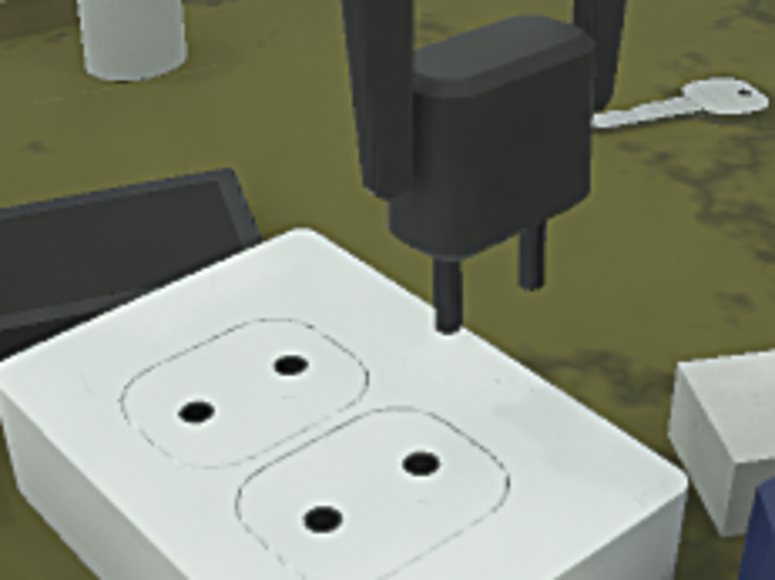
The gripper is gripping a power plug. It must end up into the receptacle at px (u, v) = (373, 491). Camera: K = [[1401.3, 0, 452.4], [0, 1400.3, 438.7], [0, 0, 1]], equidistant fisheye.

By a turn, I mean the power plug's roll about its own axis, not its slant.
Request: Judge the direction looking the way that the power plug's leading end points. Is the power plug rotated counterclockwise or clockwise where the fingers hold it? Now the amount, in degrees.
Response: counterclockwise, 3°
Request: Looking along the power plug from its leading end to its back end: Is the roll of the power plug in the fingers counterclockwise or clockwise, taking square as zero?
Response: clockwise
